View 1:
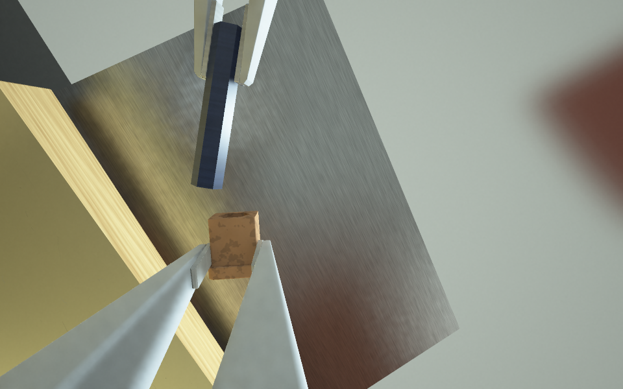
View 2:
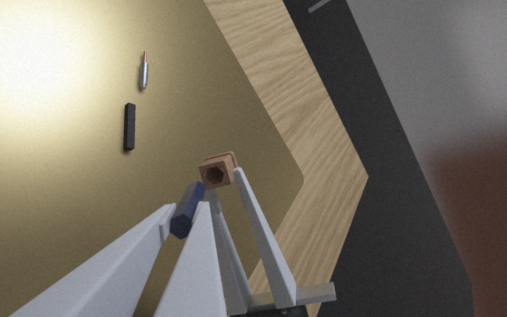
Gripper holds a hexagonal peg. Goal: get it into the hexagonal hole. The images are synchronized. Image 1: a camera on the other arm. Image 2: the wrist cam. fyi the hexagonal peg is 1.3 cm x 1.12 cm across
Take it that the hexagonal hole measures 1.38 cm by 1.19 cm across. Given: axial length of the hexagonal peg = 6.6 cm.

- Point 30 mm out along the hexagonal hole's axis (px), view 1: x=229, y=145
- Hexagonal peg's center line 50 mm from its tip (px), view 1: x=224, y=66

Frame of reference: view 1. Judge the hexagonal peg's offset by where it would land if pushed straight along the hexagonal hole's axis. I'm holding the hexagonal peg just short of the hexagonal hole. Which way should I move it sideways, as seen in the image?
Right.

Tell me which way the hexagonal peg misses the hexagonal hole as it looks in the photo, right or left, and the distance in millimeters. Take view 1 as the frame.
Left, 10.6 millimeters
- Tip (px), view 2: x=197, y=189

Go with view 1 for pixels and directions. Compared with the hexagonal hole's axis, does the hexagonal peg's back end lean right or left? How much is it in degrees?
Right, 13 deg
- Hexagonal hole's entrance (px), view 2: x=214, y=175
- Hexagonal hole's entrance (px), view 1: x=234, y=215
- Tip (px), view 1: x=206, y=186

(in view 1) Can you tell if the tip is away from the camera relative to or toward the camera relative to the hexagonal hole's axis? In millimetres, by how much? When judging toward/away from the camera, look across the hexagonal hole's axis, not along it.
Toward, 1.8 mm
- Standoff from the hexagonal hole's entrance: 13.3 mm
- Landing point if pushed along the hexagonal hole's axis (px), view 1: x=209, y=217
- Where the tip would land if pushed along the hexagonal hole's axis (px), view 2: x=203, y=183
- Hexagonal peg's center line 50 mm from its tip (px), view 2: x=186, y=215
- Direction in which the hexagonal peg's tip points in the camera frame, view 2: [-0.06, -0.17, 0.98]
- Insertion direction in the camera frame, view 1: [0.05, 0.99, 0.11]
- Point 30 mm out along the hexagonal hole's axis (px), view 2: x=201, y=189

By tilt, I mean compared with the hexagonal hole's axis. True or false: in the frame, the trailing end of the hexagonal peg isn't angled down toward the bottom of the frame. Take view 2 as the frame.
True

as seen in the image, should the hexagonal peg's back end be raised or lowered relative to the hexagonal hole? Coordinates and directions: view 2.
it should be lowered.

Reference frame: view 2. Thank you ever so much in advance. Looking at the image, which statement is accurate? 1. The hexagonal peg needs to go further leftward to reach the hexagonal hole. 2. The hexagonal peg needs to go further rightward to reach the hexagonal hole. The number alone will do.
2

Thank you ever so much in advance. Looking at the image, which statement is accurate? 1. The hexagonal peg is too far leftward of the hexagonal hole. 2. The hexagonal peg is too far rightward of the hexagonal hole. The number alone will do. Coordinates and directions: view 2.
1
